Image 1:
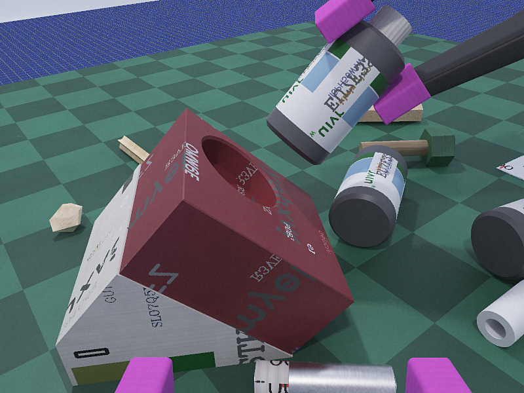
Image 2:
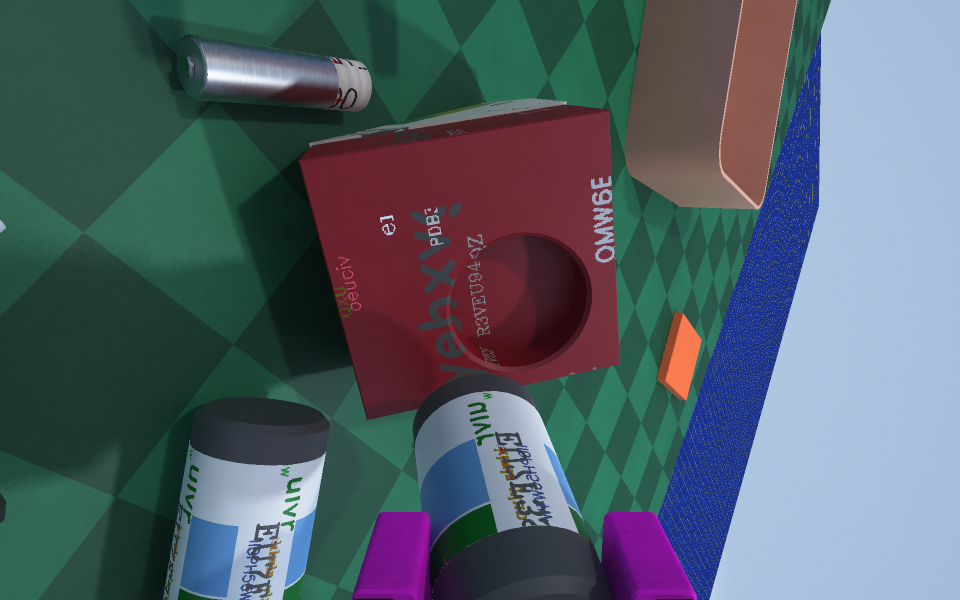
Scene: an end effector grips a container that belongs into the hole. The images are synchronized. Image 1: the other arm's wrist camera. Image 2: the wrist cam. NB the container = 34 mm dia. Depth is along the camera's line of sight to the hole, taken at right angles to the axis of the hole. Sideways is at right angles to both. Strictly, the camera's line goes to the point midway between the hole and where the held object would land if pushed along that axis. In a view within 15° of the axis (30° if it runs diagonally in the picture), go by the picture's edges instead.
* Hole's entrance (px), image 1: [242, 170]
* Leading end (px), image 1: [290, 144]
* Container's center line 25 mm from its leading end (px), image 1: [325, 103]
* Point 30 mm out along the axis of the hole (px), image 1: [289, 118]
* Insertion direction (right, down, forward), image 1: [-0.65, 0.68, 0.34]
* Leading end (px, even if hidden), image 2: [474, 419]
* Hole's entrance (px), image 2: [520, 305]
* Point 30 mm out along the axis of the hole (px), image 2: [552, 352]
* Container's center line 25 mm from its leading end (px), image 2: [493, 490]
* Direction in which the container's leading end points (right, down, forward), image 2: [-0.19, -0.51, 0.84]
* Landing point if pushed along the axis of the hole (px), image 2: [465, 389]
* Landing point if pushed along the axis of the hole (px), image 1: [269, 168]
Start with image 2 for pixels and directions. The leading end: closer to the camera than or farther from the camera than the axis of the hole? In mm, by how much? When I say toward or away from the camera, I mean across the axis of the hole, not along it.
18 mm farther
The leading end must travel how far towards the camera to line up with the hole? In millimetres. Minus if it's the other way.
18
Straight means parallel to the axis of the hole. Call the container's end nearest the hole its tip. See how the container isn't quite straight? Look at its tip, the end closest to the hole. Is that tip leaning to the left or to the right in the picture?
Right
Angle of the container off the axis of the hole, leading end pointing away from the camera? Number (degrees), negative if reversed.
-7.8
